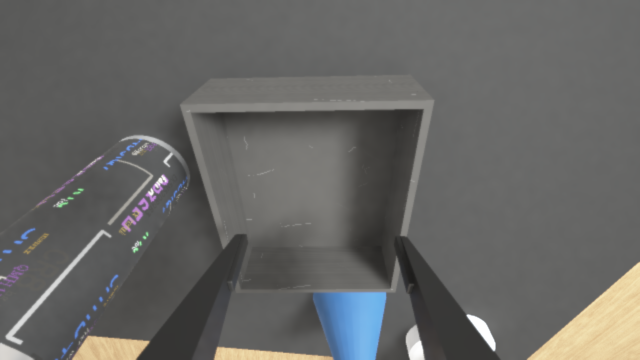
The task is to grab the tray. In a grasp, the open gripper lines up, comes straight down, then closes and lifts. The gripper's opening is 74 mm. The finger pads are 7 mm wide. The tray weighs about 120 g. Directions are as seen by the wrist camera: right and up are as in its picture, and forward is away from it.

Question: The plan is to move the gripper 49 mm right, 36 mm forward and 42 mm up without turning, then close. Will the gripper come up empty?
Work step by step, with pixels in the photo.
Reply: Open fingertips: (339, 160) and (457, 161)
Their height above the table: 16 mm
Way in: clear.
The fingers overlap it by 28 mm from their tips.
Width at the pads: 3 mm
Once gripped, the pads press on it head-on.
Weight: about 120 g
Center of mass: (313, 190), 61 mm horizontally from the middle of where it's gripped
The pads can hold that.
Answer: No

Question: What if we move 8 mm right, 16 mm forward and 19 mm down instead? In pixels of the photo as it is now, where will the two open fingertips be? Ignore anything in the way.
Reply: (268, 266) and (400, 268)

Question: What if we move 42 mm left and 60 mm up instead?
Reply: (164, 120) and (311, 121)

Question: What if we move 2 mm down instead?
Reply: (247, 242) and (394, 244)

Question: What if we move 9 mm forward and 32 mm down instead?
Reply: (251, 293) and (390, 295)

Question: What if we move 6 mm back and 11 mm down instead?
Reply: (244, 262) and (397, 264)

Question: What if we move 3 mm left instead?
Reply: (242, 238) and (389, 239)

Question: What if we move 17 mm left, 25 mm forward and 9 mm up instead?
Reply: (228, 214) and (353, 216)
